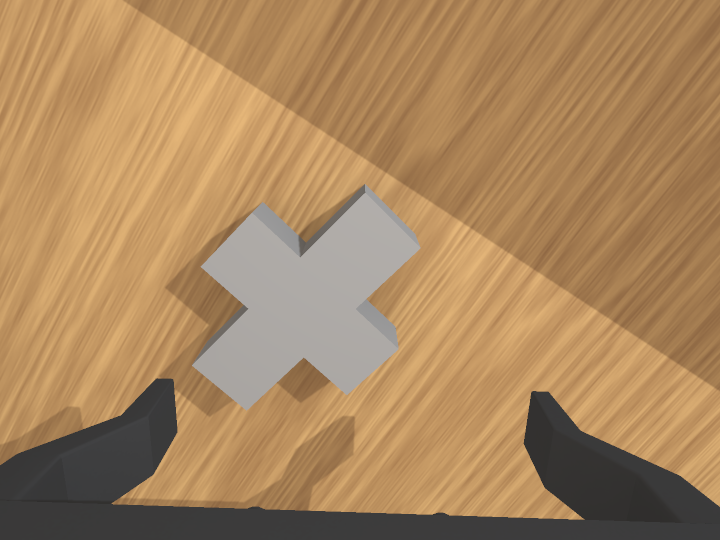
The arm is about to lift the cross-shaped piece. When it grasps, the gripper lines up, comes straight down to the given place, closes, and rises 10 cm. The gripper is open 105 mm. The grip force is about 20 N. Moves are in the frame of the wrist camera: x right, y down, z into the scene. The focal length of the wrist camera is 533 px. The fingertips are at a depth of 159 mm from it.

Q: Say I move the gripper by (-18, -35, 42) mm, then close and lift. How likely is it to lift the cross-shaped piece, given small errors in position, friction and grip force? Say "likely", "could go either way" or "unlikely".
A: likely

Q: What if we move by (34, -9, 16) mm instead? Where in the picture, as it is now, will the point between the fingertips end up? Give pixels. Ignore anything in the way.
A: (455, 372)

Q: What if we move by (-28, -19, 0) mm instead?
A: (258, 347)

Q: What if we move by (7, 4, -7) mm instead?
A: (374, 431)
